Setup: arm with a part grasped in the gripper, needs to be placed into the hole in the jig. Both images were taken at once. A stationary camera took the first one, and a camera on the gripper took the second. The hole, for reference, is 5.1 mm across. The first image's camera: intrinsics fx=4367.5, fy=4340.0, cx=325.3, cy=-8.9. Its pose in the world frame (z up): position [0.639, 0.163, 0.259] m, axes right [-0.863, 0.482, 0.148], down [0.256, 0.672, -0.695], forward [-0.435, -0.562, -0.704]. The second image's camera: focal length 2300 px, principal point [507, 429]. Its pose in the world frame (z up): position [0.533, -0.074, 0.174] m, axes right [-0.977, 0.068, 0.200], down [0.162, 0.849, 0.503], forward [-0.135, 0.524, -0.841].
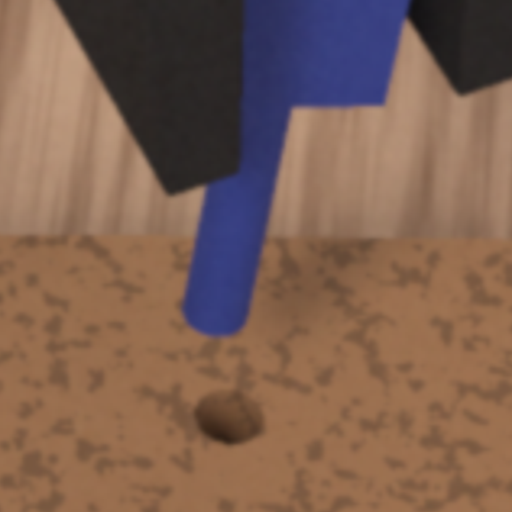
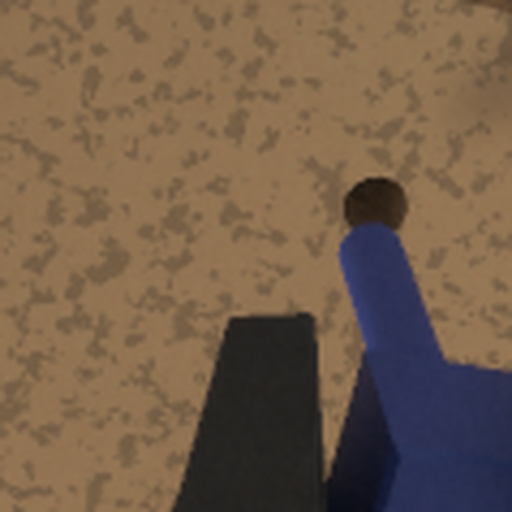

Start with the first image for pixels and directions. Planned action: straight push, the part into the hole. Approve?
No. Move the part 2.5 mm to the right. Then slide it straight in.

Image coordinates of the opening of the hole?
[229, 416]

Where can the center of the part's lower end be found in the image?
[215, 311]

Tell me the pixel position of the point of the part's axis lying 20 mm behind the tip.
[254, 121]

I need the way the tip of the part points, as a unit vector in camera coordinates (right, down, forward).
[-0.15, 0.69, 0.70]

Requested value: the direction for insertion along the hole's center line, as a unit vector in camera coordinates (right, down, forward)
[-0.15, 0.69, 0.70]

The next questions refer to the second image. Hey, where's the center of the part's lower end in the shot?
[370, 253]

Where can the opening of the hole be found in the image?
[375, 207]

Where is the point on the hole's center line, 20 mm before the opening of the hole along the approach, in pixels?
[419, 330]

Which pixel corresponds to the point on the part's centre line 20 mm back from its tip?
[417, 389]

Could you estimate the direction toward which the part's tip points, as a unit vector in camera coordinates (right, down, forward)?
[-0.20, -0.50, 0.84]

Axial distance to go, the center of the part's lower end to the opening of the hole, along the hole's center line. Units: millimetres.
10.8 mm

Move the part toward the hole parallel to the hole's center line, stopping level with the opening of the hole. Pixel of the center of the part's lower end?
[349, 190]

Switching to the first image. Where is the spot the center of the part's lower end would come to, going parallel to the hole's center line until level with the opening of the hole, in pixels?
[195, 407]
